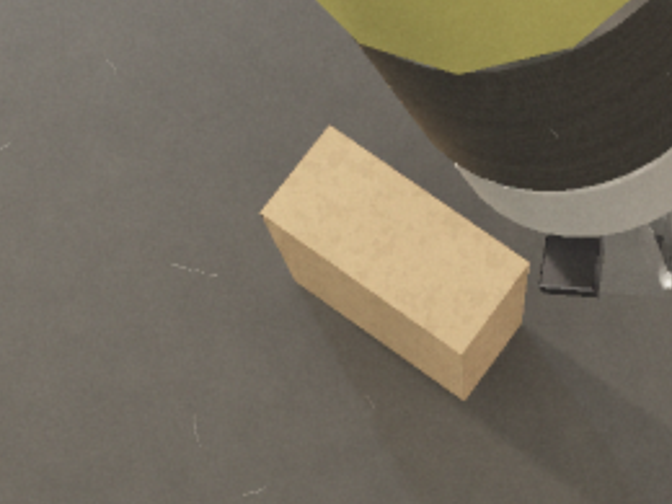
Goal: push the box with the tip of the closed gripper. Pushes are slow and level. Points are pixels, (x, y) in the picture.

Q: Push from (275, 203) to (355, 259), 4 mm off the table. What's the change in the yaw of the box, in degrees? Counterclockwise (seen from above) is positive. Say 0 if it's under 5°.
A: 0
